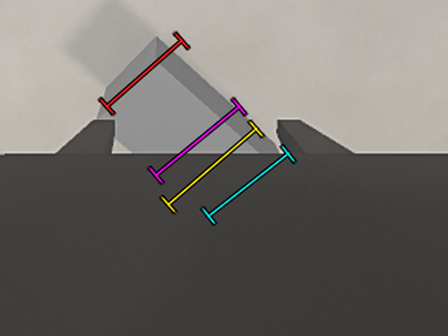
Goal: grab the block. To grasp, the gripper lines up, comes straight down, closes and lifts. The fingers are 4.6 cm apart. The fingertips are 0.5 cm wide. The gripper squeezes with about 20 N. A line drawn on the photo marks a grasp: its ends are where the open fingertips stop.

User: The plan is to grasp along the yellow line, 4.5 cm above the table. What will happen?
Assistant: The fingers miss it, and close on air.
